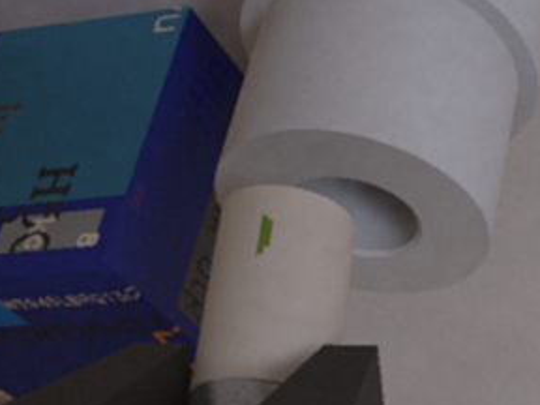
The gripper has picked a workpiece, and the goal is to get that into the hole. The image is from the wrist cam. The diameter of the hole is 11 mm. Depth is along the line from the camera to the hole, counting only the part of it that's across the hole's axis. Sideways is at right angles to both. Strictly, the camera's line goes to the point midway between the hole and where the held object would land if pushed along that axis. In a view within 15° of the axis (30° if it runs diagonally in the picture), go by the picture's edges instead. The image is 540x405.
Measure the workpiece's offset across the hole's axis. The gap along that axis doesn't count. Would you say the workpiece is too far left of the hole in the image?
Yes
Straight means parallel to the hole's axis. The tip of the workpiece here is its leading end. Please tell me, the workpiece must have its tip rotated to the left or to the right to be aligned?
To the right.
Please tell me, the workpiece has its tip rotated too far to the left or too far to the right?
Too far to the left.
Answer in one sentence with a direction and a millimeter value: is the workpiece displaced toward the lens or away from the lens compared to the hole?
It is displaced 6.6 mm toward the lens.
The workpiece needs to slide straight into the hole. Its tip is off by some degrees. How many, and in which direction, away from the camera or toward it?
3 degrees, toward the camera.
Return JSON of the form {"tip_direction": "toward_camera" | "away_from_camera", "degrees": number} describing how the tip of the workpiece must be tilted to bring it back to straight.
{"tip_direction": "away_from_camera", "degrees": 3}
